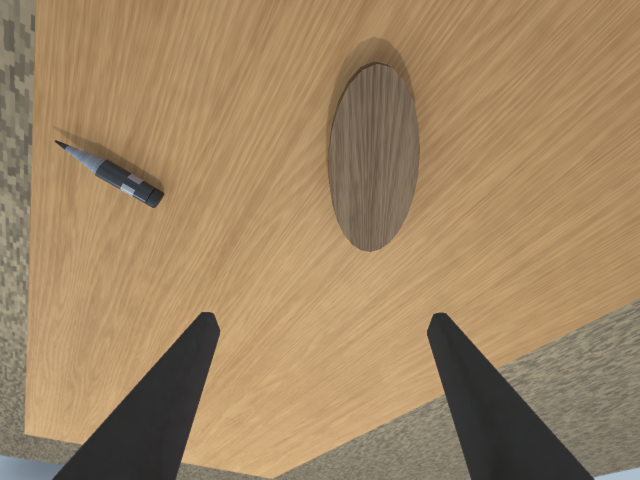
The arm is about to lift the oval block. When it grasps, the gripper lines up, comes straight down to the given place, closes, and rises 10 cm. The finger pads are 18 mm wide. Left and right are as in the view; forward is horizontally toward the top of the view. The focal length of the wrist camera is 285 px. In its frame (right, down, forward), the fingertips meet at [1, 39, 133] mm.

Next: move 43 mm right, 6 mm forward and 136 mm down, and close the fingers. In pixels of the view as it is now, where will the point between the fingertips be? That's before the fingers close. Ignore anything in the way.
[375, 180]

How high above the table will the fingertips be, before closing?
24 mm

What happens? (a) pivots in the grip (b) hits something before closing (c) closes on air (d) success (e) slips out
c
